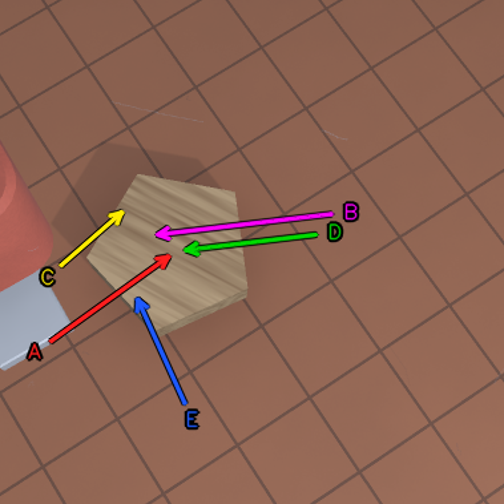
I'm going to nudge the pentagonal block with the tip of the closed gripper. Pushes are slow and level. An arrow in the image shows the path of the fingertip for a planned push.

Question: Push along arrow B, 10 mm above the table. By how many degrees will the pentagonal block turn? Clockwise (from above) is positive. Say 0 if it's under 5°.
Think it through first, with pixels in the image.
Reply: The push goes from (331, 214) to (157, 234).
In the image, it goes mostly left.
The center of mass is at (173, 252).
The push's line passes above the center of mass.
Pushing left, above the center of mass, turns it counterclockwise.
Answer: -32
